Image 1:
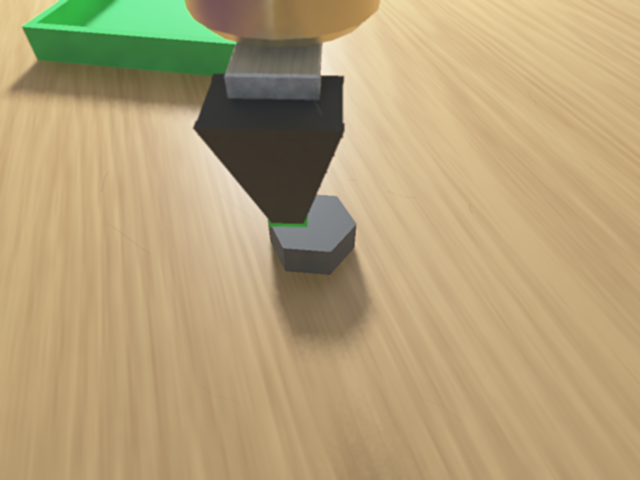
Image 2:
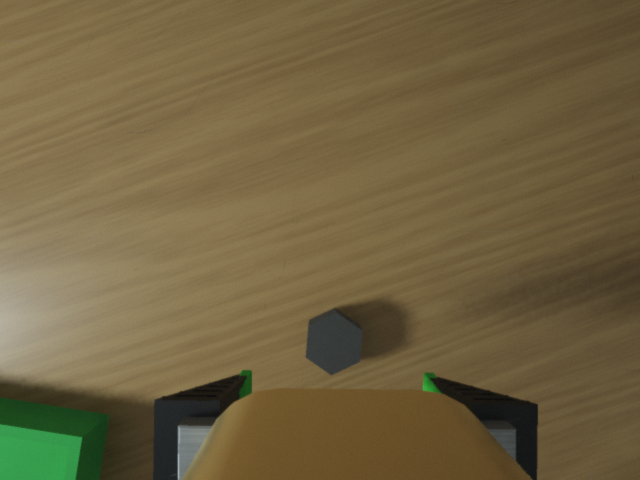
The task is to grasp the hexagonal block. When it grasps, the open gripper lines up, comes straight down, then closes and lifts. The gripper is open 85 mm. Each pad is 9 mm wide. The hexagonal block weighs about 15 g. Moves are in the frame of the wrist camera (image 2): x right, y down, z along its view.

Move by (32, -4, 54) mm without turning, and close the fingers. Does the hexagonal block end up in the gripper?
No
